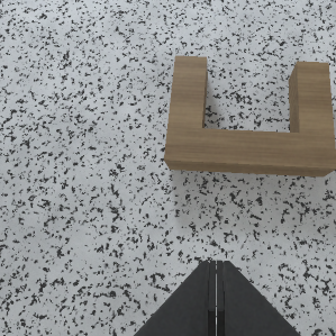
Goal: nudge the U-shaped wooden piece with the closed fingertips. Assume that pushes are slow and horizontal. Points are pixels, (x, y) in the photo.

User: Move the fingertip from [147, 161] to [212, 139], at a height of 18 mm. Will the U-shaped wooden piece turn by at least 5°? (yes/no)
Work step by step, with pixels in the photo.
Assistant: In the photo, it goes mostly right.
The center of mass is at [248, 126].
The push's line passes through the center of mass.
Pushing right, through the center of mass, slides it with almost no turn.
Answer: no
